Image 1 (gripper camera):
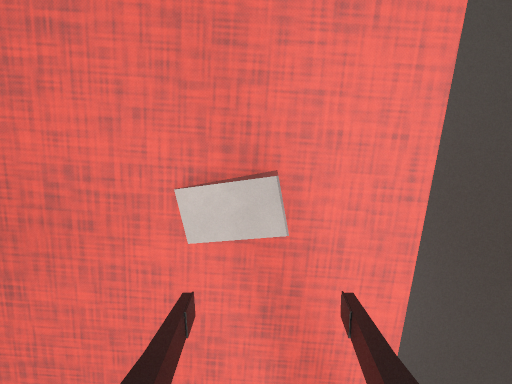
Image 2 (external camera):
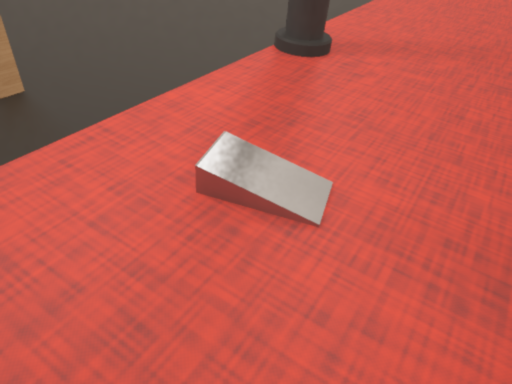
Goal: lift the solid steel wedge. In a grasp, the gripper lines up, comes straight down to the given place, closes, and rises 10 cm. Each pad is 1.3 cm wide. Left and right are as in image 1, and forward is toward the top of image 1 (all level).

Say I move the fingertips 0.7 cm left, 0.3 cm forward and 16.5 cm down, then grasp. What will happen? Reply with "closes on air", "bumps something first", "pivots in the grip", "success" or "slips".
slips
